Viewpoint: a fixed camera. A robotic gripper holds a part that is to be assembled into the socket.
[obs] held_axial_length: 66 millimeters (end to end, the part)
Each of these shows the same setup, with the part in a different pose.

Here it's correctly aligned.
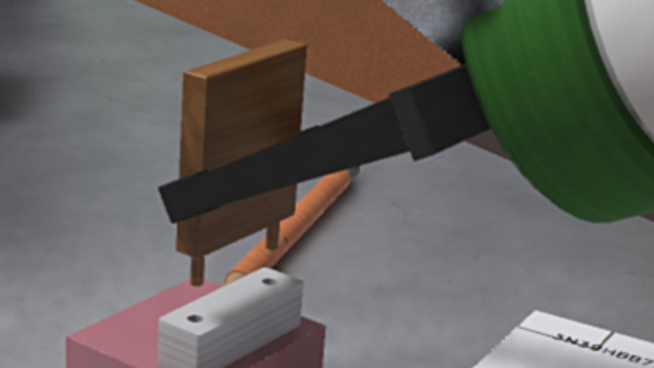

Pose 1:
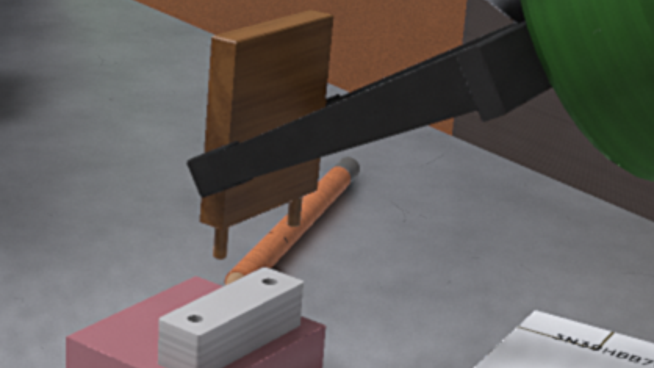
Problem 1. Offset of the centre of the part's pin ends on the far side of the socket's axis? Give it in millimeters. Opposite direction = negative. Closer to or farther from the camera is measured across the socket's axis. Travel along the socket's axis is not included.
-4.4
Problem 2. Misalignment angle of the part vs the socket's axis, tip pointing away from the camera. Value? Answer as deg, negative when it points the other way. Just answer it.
-1.3
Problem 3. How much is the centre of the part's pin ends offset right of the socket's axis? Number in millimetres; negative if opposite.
6.2
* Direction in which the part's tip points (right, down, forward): [-0.03, 0.94, 0.35]

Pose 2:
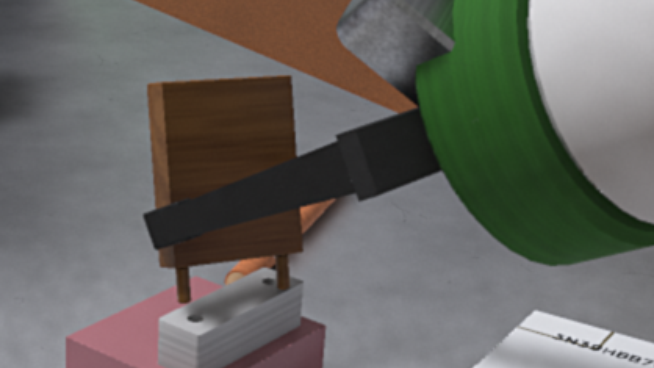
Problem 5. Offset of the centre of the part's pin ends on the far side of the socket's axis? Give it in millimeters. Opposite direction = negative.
-2.3
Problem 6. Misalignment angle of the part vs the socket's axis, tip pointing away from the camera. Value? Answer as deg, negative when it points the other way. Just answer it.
-18.7
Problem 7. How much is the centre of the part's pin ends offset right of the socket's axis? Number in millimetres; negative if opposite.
0.5
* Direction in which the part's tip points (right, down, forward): [0.07, 1.00, 0.04]
